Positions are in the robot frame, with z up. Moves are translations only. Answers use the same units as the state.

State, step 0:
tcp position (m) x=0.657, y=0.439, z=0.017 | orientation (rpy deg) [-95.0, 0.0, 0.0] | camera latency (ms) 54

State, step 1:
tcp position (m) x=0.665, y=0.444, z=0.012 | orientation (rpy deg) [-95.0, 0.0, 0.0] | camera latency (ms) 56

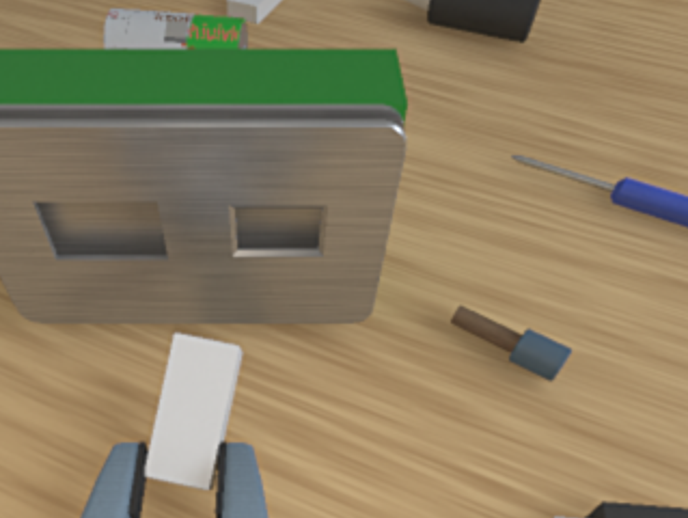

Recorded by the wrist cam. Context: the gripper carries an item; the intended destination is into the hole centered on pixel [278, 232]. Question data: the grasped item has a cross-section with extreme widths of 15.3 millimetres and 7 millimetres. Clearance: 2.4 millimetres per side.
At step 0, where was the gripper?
x=0.657, y=0.439, z=0.017
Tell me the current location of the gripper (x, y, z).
x=0.665, y=0.444, z=0.012
